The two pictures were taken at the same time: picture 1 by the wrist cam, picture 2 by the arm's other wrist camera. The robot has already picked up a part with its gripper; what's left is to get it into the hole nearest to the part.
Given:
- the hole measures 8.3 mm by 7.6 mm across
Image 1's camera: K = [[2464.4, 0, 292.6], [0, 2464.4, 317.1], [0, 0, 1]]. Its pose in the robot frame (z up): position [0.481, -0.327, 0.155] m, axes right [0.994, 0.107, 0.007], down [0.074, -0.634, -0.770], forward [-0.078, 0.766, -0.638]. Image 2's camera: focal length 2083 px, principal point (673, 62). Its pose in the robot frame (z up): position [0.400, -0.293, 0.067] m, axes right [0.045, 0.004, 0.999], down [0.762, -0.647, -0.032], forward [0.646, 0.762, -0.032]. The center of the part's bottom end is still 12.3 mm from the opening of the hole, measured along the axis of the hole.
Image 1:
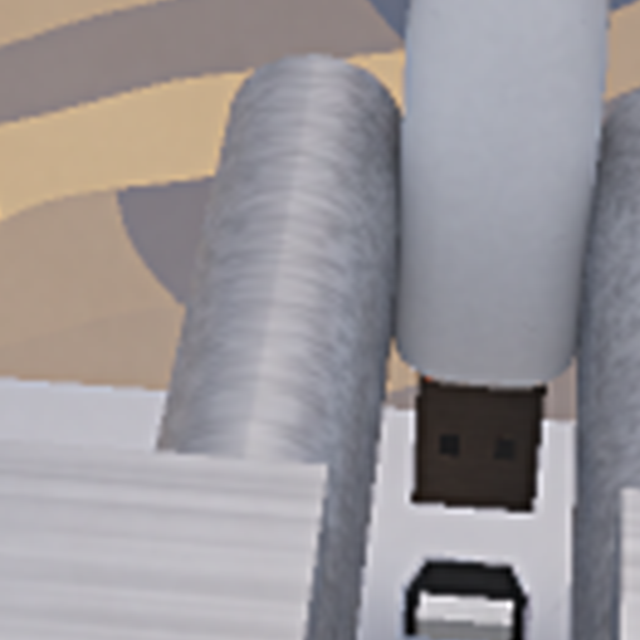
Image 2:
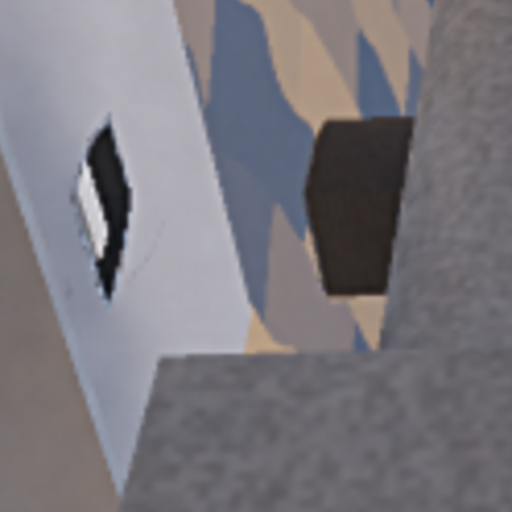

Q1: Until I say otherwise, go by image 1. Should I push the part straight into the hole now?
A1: Yes. It's lined up and straight, so guide it straight in.
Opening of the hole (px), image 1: (465, 601)
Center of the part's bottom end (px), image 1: (475, 473)
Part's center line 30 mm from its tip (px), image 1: (503, 96)
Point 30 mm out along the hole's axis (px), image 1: (491, 260)
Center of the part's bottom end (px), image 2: (320, 200)
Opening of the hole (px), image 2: (105, 204)
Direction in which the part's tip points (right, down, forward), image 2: [-1.00, 0.03, 0.03]
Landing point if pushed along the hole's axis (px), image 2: (104, 206)
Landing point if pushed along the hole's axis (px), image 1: (465, 602)
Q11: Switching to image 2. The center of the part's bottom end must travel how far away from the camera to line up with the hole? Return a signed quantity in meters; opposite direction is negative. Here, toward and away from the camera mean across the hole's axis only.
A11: 0.0001
